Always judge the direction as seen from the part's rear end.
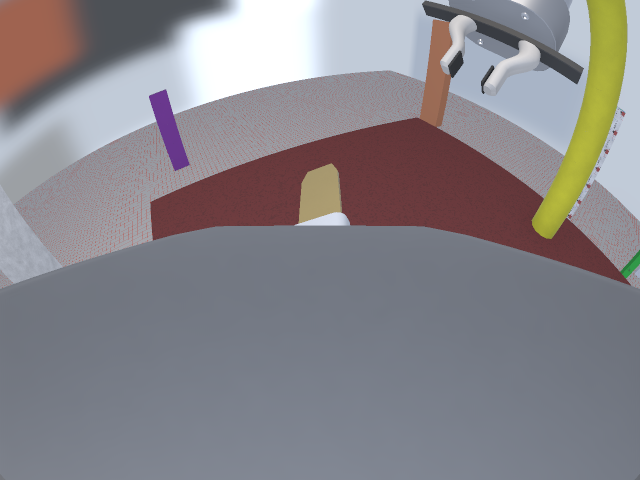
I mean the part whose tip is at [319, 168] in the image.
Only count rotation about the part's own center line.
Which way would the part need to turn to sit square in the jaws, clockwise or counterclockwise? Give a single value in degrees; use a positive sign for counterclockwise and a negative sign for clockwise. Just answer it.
-24.4
